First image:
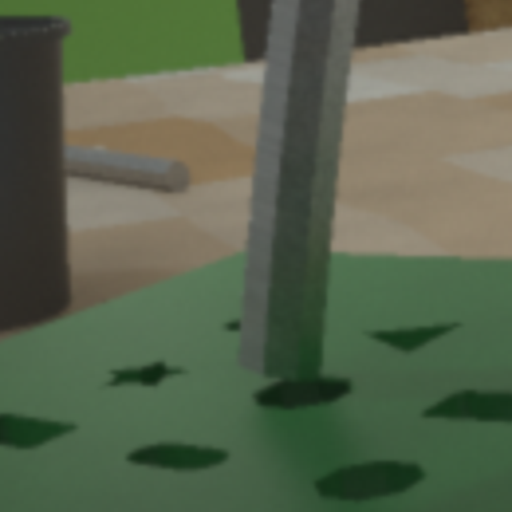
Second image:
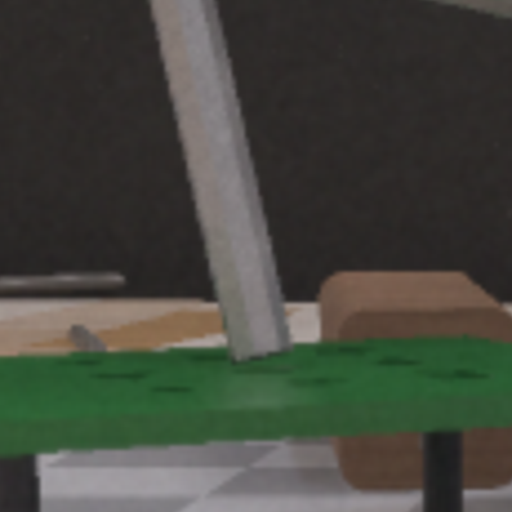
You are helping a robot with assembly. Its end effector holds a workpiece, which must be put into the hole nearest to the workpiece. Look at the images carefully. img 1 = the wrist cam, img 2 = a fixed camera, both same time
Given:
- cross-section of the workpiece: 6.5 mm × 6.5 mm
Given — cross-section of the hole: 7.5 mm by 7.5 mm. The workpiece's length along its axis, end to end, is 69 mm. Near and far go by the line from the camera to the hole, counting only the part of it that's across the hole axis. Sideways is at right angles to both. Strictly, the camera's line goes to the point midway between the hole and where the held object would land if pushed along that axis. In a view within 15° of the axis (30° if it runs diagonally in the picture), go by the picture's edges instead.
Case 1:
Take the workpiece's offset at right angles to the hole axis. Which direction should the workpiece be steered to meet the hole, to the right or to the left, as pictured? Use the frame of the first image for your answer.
It should be steered to the right.
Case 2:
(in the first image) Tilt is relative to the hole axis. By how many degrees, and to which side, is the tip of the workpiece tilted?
15.4° to the left
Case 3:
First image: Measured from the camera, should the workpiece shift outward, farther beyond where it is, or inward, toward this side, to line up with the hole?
Inward
